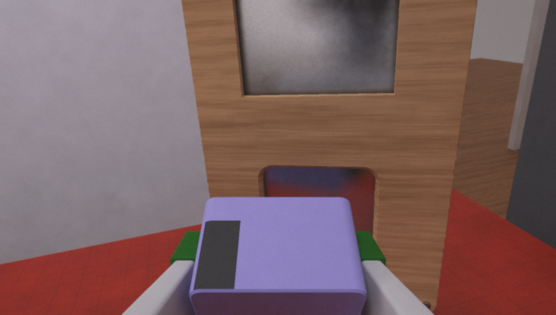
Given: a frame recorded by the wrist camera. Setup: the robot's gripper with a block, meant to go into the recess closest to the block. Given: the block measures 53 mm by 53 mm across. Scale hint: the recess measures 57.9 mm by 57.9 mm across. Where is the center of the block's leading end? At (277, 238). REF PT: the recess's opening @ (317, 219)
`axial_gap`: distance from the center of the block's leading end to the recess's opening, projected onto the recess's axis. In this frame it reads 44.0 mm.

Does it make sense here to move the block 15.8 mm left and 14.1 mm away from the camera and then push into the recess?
Not yet. That move goes the wrong way. Swing the block's rear end 13° left and 19° toward the camera, pivoting on its leading end. Turn it 5° counterclockwise, as seen from its rear end. Move the block 15.8 mm right and 14.1 mm away from the camera. Then slide it straight in.
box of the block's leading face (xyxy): [206, 197, 349, 271]
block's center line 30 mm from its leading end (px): (277, 310)
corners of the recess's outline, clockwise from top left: (260, 168), (376, 170), (371, 267), (268, 260)
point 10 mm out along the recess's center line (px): (316, 229)
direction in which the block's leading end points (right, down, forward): [0.00, -0.68, 0.73]
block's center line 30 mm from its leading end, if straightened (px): (261, 290)
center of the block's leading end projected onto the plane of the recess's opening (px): (293, 189)
